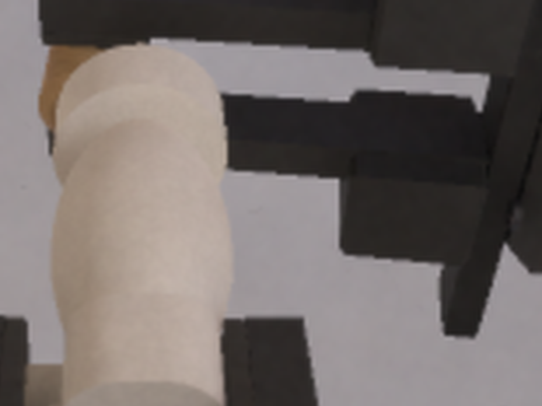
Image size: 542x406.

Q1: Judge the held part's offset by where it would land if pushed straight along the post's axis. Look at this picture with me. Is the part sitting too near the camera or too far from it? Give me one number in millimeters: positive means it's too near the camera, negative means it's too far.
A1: +3.1 mm
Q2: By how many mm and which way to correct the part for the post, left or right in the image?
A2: 9.3 mm left
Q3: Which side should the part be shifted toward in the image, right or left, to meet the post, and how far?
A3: Left, 9.3 mm
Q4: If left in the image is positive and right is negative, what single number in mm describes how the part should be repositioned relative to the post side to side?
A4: +9.3 mm
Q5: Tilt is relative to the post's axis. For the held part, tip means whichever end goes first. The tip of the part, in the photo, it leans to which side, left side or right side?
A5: left
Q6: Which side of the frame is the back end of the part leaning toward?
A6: Right
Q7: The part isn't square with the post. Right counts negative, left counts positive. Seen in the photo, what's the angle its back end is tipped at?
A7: -3°
